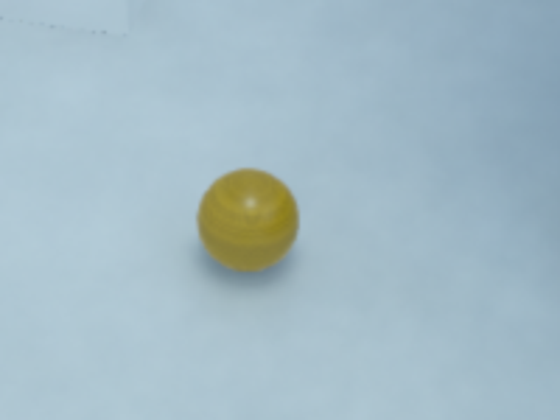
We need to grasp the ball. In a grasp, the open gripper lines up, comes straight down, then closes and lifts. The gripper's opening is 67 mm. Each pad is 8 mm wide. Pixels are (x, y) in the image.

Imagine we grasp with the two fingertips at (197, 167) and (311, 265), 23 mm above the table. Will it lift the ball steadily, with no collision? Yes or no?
Yes
